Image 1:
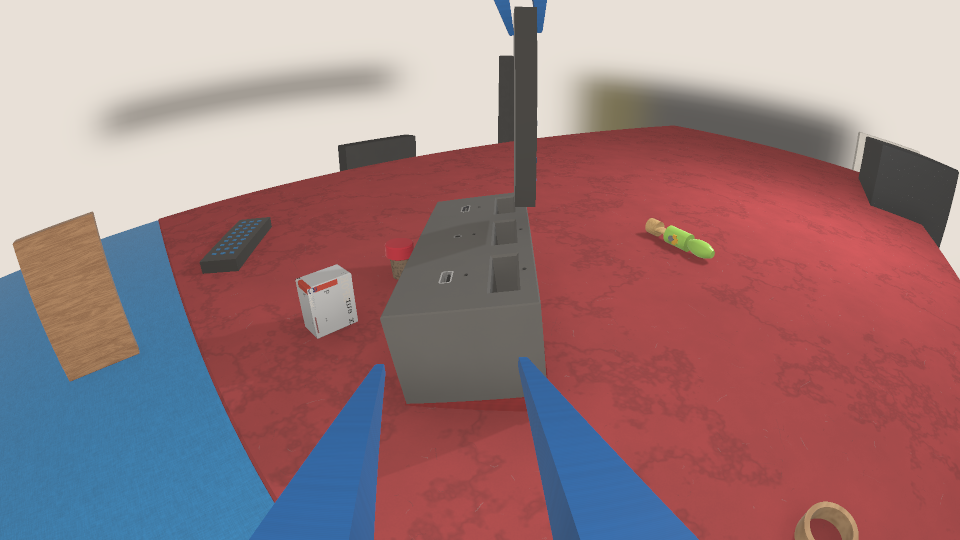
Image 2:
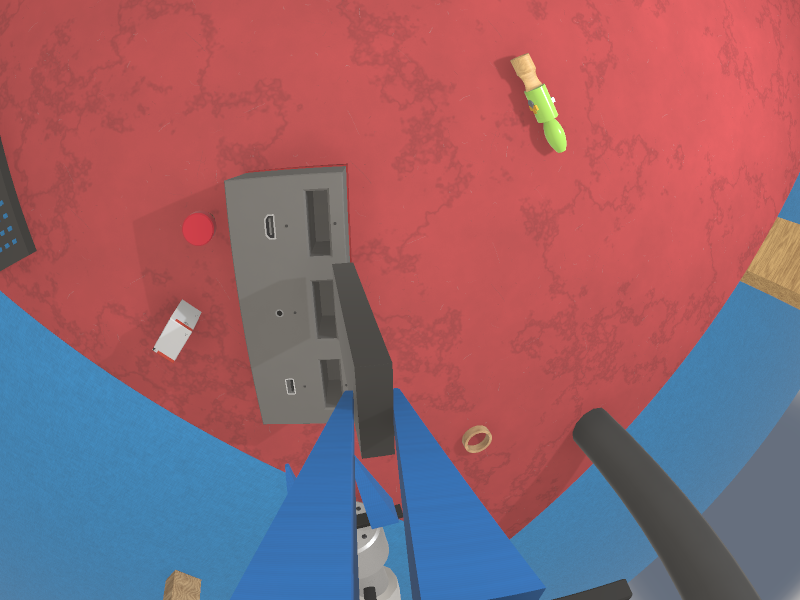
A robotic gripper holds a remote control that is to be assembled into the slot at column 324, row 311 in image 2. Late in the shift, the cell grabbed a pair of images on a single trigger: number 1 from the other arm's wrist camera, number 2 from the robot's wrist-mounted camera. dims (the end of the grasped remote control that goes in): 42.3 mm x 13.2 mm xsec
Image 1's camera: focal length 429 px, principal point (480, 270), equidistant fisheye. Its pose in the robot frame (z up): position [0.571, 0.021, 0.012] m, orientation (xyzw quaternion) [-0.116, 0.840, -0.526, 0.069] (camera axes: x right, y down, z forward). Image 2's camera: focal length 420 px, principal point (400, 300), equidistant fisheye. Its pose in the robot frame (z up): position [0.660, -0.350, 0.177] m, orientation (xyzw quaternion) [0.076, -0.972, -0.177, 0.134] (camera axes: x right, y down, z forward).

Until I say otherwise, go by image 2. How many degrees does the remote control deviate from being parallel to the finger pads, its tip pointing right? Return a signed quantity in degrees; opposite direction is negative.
-7
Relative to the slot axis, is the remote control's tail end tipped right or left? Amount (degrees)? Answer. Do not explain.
7 degrees right
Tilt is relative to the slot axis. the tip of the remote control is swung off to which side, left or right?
left
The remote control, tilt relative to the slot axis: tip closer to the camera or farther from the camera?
Farther
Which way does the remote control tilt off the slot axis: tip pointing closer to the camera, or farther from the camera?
Farther
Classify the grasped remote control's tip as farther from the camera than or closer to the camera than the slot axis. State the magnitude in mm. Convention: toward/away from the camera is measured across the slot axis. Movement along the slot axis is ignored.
20.4 mm closer
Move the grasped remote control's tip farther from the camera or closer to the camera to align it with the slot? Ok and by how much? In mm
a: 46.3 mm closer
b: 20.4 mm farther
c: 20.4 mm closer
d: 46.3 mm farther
b
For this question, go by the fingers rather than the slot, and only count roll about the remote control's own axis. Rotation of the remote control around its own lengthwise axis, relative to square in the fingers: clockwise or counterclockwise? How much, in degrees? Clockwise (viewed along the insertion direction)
0 degrees
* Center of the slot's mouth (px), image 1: (504, 231)
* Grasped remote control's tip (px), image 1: (524, 198)
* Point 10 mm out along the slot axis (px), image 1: (502, 217)
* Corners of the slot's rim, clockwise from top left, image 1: (494, 221), (514, 219), (515, 242), (493, 244)
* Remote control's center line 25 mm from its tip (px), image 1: (524, 162)
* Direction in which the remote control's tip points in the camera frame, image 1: [0.02, 0.90, 0.43]
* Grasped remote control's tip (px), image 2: (344, 295)
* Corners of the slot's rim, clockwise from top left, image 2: (311, 282), (332, 281), (336, 338), (317, 339)
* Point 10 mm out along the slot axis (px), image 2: (323, 317)
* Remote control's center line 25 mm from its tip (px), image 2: (348, 310)
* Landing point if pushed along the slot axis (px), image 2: (345, 286)
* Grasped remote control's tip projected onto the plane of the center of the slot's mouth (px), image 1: (526, 219)
